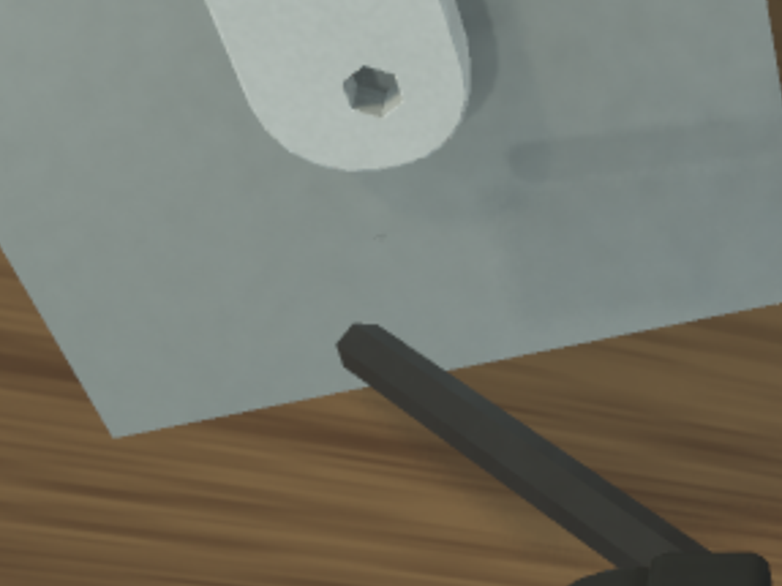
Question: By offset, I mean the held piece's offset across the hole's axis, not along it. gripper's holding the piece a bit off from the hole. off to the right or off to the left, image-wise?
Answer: to the right

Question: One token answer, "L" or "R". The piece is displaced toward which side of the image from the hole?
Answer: R

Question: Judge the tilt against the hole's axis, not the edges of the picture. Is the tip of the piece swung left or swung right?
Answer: It's swung left.

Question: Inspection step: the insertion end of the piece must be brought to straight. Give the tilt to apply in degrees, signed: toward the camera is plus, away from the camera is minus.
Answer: 16°

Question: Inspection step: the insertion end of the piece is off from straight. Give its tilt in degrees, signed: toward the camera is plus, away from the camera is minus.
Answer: -16°

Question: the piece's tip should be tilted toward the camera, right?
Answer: yes

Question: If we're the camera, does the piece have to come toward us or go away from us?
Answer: toward us

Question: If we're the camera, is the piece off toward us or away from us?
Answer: away from us
